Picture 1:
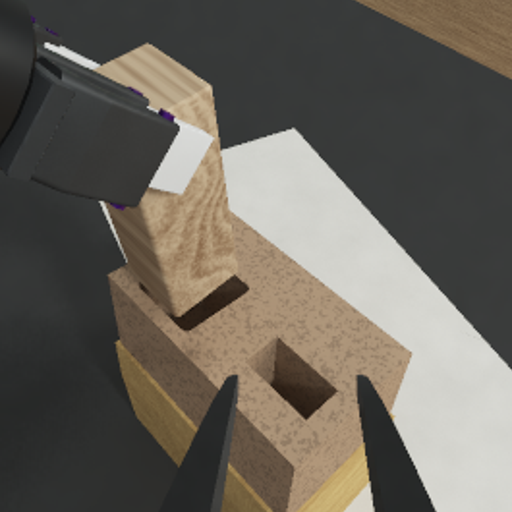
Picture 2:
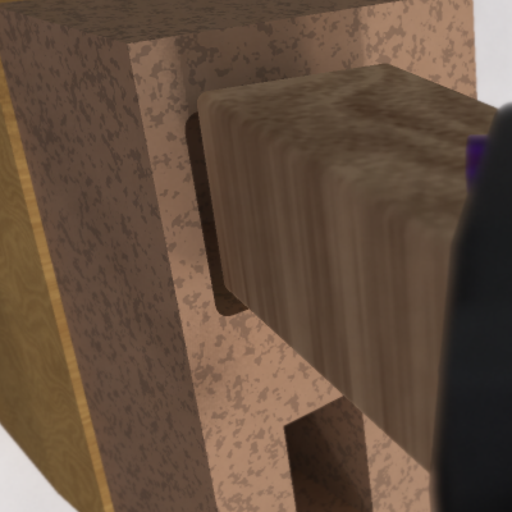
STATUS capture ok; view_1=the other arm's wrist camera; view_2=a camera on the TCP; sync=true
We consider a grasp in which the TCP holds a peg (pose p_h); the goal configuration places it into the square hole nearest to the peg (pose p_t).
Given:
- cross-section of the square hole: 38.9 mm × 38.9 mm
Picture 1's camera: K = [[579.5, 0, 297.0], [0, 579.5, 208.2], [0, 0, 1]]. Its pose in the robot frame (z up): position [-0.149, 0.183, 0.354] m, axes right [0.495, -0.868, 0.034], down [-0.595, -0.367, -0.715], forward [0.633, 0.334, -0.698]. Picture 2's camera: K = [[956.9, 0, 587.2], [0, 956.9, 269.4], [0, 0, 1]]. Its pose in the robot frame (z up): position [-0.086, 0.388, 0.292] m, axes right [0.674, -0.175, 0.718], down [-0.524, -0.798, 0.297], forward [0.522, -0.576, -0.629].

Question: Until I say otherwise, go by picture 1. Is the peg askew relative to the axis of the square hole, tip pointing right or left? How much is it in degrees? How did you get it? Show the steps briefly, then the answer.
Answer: Tip at (184, 271)
50 mm back along its center line: (166, 201)
If it were straight, that would be at (179, 189)
The difference has a component of 14.1 px left
At about 2.48 px/mm, that's 14.1 / 2.48 = 5.7 mm
Its rear end leans asin(5.7 / 50) = 7° that way, so its tip points right
Answer: 7° right
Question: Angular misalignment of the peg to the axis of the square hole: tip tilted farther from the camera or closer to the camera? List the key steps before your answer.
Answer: Tip at (184, 271)
50 mm back along its center line: (166, 201)
If it were straight, that would be at (179, 189)
The difference has a component of 9.5 px closer to the camera
At about 1.56 px/mm, that's 9.5 / 1.56 = 6.1 mm
Its rear end leans asin(6.1 / 50) = 7° that way, so its tip points farther from the camera
Answer: Farther
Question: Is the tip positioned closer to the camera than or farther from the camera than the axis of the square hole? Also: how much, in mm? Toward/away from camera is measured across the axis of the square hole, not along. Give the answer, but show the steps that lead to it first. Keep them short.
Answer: Picture 1: tip at (184, 271), square hole at (193, 286)
Picture 2: tip at (308, 174), square hole at (295, 193)
Let g be the gap along the axis, d the offset away from picture 1's camera, and s the offset to the right in picture 1
s ≈ -3.8 mm
In picture 1 it looks 7.2 mm out along the axis: 0.66 g + 0.75 d + 0.01 s = 7.2
In picture 2 it looks -4.2 mm across the axis (down is positive): -1.0 d + 0.03 s = -4.2
Solving: g = 6.3 mm, d = 4.1 mm
Answer: 4.1 mm farther
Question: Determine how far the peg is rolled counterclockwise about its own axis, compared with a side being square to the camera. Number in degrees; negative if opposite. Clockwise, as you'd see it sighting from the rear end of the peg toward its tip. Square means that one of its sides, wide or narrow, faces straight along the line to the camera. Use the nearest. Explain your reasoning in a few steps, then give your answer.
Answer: Across its tip, its midline runs from (154, 293) to (213, 250)
Square to the camera, that would run from (148, 281) to (220, 261)
So it's rolled about 26° counterclockwise
Answer: 26
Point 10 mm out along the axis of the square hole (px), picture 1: (193, 271)
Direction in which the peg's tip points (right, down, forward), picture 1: [0.00, 0.65, 0.76]
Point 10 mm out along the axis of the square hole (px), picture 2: (327, 206)
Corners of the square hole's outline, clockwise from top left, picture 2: (181, 114), (368, 73), (384, 255), (218, 321)
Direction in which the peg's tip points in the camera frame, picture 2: [-0.65, -0.35, 0.67]
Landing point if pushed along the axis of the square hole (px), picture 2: (288, 167)
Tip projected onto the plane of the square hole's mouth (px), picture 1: (185, 280)
